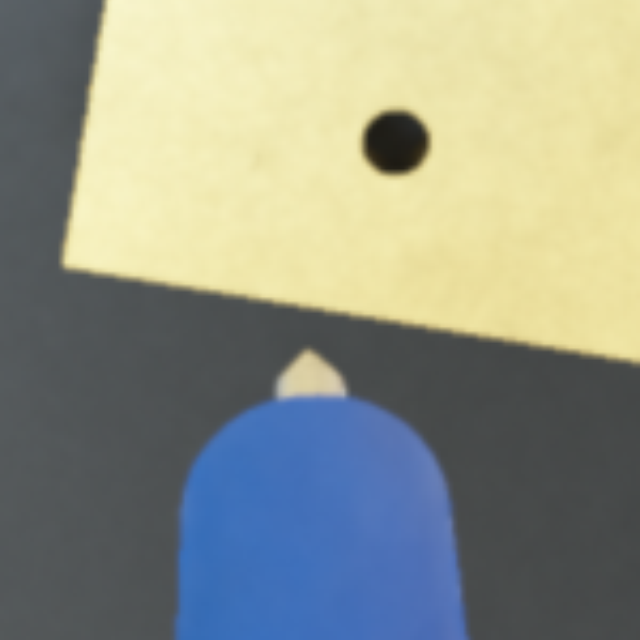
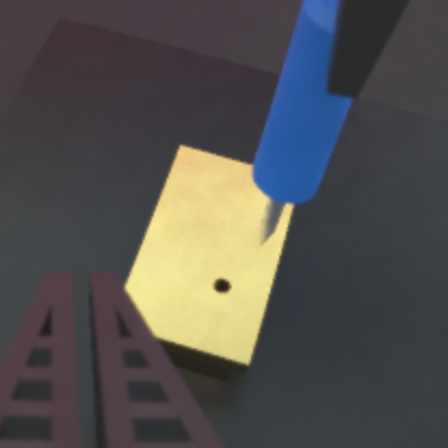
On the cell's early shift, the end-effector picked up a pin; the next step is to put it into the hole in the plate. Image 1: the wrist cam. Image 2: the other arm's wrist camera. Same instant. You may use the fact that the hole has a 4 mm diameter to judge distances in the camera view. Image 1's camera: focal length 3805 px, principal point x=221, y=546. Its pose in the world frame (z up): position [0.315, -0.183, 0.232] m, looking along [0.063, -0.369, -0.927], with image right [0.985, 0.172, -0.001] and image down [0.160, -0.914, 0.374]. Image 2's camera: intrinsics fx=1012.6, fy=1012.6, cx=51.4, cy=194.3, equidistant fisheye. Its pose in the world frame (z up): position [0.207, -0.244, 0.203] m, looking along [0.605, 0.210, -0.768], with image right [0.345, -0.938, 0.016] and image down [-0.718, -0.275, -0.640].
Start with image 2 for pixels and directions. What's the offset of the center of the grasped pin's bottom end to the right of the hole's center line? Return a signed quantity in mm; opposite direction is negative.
5.4
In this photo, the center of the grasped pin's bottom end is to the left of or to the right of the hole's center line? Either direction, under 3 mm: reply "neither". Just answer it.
right
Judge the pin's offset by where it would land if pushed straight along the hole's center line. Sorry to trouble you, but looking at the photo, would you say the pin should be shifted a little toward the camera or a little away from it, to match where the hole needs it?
away
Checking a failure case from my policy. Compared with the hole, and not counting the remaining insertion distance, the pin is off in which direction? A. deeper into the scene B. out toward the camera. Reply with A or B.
B
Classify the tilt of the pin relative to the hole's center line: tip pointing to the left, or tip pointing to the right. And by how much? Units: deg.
left, 3°
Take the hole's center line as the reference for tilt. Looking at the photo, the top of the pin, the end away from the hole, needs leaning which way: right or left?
left
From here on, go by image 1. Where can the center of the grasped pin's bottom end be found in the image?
x=308, y=356
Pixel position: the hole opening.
x=395, y=142
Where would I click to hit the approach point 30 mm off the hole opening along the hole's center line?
x=421, y=314
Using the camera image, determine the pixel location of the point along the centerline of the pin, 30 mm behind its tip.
x=320, y=613
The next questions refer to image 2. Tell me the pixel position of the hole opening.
x=222, y=285
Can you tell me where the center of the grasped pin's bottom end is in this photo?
x=260, y=244
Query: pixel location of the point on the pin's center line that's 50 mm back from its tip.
x=328, y=53
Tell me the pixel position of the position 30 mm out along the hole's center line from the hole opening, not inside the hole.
x=245, y=195
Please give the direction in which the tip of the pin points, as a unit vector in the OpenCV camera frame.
[-0.06, 0.63, 0.77]
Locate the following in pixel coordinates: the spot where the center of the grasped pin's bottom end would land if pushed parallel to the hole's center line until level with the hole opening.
x=241, y=309
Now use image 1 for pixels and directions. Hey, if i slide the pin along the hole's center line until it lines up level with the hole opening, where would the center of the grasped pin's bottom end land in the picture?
x=300, y=222
